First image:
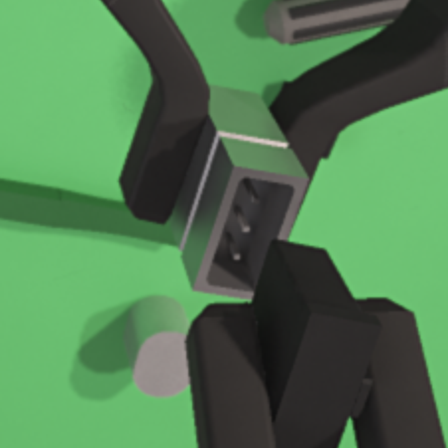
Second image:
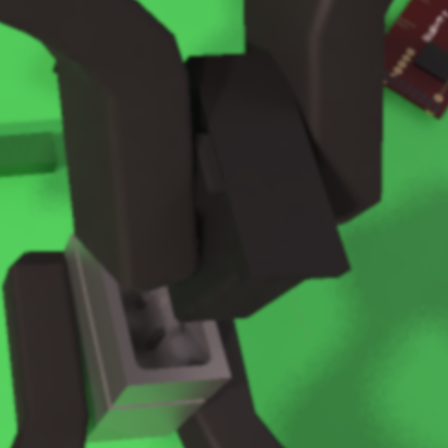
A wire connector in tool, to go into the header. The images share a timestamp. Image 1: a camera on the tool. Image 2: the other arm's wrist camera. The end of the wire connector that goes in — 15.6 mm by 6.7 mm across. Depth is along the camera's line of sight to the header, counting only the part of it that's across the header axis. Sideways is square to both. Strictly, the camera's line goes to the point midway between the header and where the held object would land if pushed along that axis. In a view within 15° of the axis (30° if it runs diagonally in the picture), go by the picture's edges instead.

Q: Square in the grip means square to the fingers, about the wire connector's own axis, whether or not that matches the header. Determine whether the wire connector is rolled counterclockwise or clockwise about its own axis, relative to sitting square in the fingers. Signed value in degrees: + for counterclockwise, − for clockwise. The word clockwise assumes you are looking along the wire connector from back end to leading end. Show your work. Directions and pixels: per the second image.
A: Across its leading end, its midline runs from (168, 146) to (213, 321)
Square in the fingers, that would run from (148, 150) to (235, 317)
So it's rolled about 14° clockwise
=> -14

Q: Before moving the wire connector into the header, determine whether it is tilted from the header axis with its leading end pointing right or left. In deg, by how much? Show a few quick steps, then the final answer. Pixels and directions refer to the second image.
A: Leading end at (190, 230)
10 mm back along its center line: (231, 189)
If it were straight, that would be at (222, 181)
The difference has a component of 8.0 px right
At about 12.74 px/mm, that's 8.0 / 12.74 = 0.6 mm
Its back end leans asin(0.6 / 10) = 3° that way, so its leading end points left
=> 3° left

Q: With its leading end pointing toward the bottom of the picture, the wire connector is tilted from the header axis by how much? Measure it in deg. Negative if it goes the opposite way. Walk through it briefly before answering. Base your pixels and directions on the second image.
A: Leading end at (190, 230)
10 mm back along its center line: (231, 189)
If it were straight, that would be at (222, 181)
The difference has a component of 8.5 px toward the bottom of the picture
At about 12.03 px/mm, that's 8.5 / 12.03 = 0.7 mm
Its back end leans asin(0.7 / 10) = 4° that way, so its leading end points toward the top of the picture
=> -4
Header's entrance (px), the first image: (249, 236)
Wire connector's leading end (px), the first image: (280, 302)
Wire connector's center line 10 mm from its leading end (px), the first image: (303, 353)
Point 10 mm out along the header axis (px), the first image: (270, 283)
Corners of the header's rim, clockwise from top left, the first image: (240, 176), (296, 185), (257, 293), (204, 284)
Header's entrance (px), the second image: (154, 283)
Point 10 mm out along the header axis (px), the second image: (179, 245)
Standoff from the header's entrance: 13.7 mm
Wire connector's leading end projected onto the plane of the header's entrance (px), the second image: (154, 284)
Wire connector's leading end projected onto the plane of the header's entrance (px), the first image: (249, 235)
